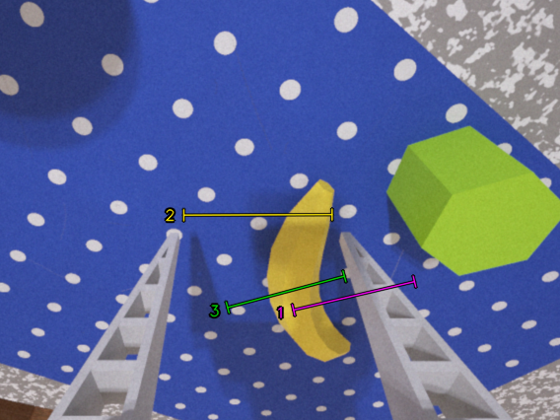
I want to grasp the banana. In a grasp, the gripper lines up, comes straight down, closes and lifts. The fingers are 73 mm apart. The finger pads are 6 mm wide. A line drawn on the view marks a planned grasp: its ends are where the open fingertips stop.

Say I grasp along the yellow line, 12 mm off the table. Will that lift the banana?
No
